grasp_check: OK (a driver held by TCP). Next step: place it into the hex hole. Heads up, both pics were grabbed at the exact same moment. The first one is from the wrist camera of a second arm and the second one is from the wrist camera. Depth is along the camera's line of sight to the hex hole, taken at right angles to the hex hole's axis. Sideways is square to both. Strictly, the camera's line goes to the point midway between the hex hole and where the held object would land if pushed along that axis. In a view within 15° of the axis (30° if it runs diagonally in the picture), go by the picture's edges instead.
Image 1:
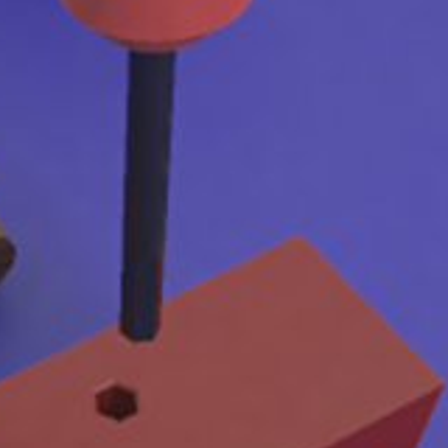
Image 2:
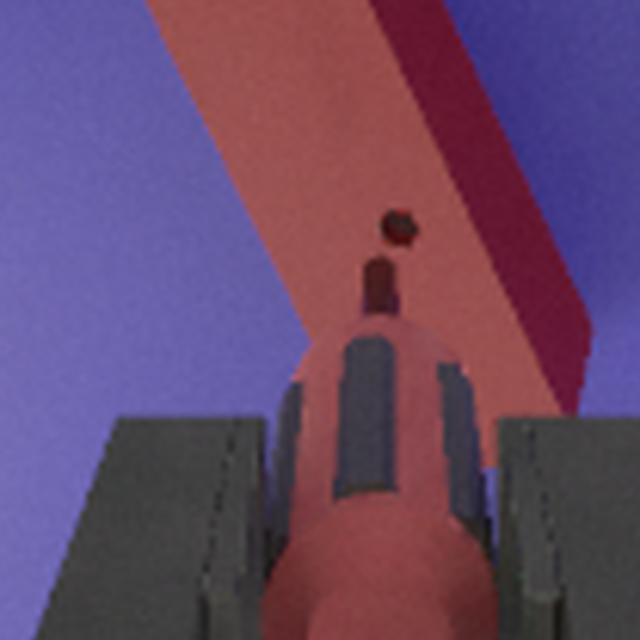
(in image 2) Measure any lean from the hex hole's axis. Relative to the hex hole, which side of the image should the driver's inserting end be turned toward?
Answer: Right
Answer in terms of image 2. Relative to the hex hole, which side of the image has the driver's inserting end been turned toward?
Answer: Left
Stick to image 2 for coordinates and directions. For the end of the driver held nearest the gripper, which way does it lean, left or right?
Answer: right
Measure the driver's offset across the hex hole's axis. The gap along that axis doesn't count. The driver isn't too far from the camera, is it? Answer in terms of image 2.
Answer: Yes, it is.
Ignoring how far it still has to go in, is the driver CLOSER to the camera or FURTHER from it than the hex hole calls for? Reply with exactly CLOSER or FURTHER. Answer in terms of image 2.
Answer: FURTHER
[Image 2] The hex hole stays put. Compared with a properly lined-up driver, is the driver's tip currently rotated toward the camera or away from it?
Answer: The tip is rotated 8° away from the camera.
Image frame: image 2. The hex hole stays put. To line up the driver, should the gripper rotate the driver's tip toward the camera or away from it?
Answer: Rotate the tip 8° toward the camera.
